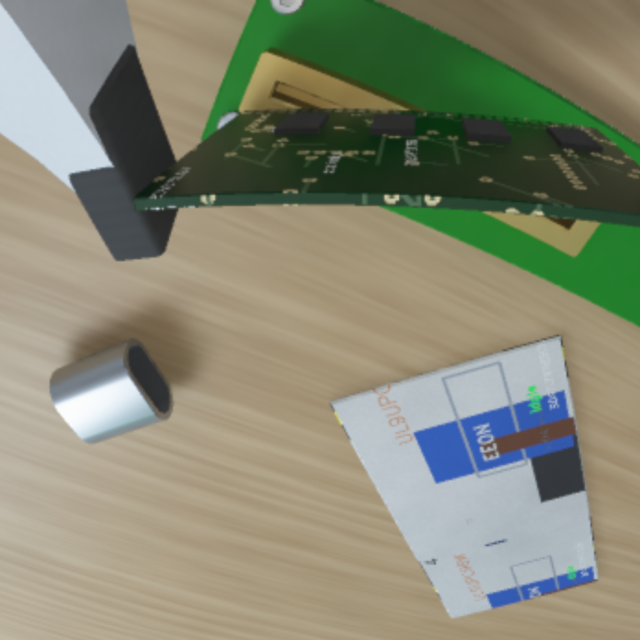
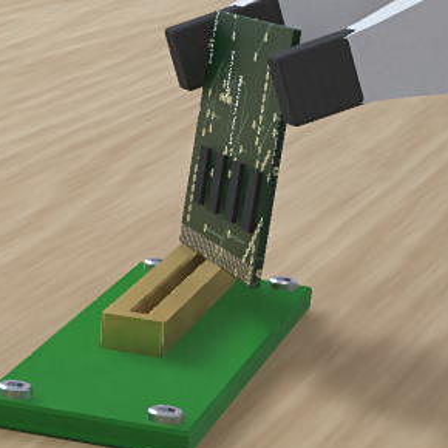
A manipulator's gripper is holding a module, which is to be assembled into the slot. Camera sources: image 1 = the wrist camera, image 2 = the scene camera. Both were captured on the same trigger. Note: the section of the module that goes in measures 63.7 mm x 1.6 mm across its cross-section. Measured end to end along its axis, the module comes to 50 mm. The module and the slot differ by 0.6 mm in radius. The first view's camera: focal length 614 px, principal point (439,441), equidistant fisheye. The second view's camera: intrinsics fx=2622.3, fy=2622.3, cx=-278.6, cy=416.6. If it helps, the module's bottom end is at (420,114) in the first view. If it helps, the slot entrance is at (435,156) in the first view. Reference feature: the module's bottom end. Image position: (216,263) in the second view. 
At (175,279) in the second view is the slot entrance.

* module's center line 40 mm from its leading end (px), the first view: (420,175)
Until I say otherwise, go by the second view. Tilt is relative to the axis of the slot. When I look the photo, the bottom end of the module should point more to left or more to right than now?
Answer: right
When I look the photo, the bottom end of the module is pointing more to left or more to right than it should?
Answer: left
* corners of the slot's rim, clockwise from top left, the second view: (131,311), (201,248), (214,250), (146,313)
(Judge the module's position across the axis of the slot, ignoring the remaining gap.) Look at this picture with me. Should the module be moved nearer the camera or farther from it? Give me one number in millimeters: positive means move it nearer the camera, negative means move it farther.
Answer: +5.7 mm
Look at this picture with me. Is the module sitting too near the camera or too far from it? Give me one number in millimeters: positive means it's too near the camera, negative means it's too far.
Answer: -5.7 mm
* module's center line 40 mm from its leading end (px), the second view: (248,67)
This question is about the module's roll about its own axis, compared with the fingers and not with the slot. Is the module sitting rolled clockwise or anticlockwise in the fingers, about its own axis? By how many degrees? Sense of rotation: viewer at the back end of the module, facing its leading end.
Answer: clockwise, 3°
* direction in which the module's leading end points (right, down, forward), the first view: [-0.03, -0.66, 0.75]
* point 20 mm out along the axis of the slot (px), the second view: (186,181)
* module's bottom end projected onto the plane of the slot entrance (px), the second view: (215,277)
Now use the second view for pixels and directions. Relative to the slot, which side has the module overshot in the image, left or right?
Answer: Right
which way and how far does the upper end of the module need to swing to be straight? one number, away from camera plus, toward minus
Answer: -5°
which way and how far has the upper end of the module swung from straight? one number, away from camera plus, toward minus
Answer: +5°
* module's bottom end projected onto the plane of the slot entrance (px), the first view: (419,111)
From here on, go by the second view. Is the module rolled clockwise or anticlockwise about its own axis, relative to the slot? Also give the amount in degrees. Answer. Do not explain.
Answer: anticlockwise, 24°
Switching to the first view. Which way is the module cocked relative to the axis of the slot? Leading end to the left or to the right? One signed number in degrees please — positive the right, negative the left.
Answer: 3
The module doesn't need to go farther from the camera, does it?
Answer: Yes, it does.
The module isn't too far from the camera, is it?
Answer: No, it isn't.
